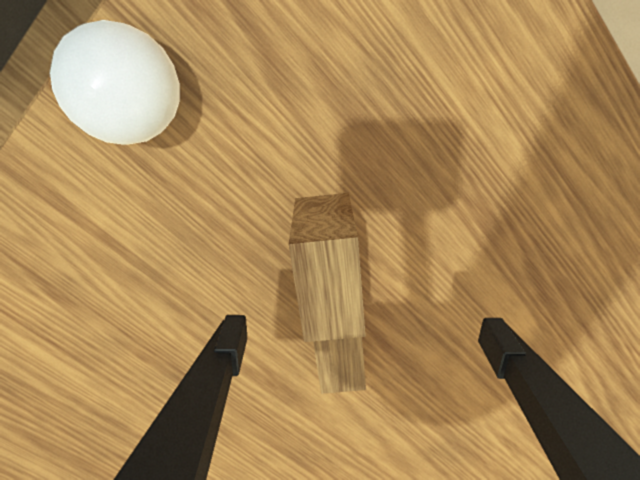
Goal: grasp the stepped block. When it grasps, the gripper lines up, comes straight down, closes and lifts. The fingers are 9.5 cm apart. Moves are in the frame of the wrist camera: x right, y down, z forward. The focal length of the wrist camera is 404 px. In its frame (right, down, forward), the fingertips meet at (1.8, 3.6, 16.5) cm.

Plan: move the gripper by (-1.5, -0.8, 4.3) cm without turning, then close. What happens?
It's held firmly, and lifts cleanly.

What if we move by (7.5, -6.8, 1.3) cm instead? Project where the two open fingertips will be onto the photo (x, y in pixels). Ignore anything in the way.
(422, 165) and (636, 169)

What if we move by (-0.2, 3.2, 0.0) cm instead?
(242, 406) and (475, 408)
